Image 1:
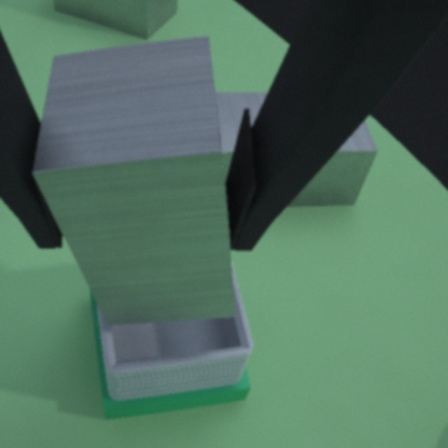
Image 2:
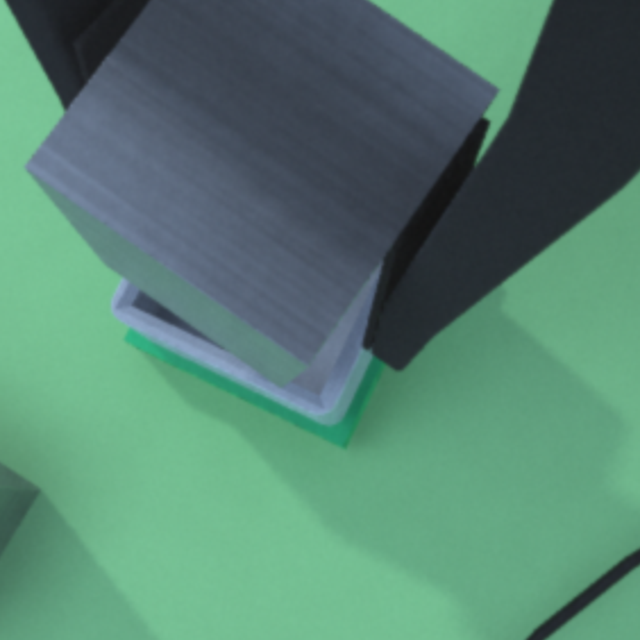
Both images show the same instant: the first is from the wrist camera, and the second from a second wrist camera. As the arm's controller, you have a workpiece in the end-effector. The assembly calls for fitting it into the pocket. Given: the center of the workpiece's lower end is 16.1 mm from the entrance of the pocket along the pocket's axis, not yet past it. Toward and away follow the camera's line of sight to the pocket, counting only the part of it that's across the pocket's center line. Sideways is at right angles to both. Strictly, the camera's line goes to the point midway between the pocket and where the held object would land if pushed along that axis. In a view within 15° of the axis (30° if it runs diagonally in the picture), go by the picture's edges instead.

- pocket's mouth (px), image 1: [169, 297]
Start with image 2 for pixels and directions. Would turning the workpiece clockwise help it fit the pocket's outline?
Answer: No.
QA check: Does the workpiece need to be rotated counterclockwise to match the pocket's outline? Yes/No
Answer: Yes
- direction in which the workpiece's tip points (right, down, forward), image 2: [-0.03, 0.13, 0.99]
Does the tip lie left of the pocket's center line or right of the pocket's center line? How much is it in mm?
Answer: left, 1.2 mm
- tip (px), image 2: [254, 239]
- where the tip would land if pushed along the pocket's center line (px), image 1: [168, 293]
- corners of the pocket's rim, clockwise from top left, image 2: [222, 120], [411, 201], [318, 394], [128, 303]
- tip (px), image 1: [170, 267]
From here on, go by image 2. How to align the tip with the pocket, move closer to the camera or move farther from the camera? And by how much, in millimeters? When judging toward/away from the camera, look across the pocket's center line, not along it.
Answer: farther, 1.0 mm
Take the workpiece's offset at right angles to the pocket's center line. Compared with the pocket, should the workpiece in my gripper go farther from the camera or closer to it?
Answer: It should go farther from the camera.
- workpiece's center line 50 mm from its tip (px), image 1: [143, 159]
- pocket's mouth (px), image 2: [269, 253]
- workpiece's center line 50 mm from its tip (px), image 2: [261, 172]
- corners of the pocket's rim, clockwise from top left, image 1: [101, 254], [216, 240], [242, 343], [115, 361]
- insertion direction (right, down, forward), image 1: [0.00, 0.55, 0.83]
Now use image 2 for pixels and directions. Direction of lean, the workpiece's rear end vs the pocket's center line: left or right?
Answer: right
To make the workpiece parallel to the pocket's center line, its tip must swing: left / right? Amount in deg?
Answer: right, 5.8 degrees
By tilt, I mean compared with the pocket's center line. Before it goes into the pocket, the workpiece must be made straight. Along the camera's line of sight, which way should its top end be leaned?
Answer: Away from the camera
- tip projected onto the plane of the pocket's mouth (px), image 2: [266, 260]
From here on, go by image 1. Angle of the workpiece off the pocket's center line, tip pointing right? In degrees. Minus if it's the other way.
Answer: 9.7
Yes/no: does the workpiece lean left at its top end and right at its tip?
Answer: yes
